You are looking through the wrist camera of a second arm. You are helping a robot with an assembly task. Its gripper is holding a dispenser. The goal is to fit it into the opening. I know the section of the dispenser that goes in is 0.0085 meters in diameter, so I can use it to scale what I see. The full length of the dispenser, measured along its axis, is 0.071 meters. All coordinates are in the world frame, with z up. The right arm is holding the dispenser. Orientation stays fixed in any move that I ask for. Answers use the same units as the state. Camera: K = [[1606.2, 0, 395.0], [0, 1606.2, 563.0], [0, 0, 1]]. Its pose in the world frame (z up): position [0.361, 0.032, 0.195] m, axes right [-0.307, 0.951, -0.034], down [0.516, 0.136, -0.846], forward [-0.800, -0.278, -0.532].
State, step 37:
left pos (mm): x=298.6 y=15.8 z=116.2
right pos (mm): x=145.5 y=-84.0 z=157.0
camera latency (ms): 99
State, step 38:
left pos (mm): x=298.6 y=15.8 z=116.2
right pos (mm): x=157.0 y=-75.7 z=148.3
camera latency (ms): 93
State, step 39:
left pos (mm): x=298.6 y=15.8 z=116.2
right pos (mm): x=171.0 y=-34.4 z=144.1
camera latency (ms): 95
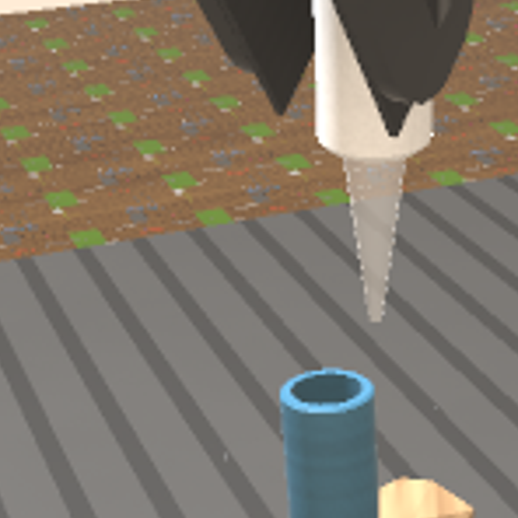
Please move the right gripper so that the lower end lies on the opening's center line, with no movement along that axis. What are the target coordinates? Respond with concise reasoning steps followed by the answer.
Now at x=171.0 y=-34.4 z=144.1
Move by x=5.6 y=-5.6 z=0.0
x: 171.0 + 5.6 = 176.6
y: -34.4 - 5.6 = -40.0
z: 144.1 + 0.0 = 144.1
Answer: x=176.6 y=-40.0 z=144.1

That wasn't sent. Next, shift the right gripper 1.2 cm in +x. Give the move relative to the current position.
x=12.0 y=0.0 z=0.0
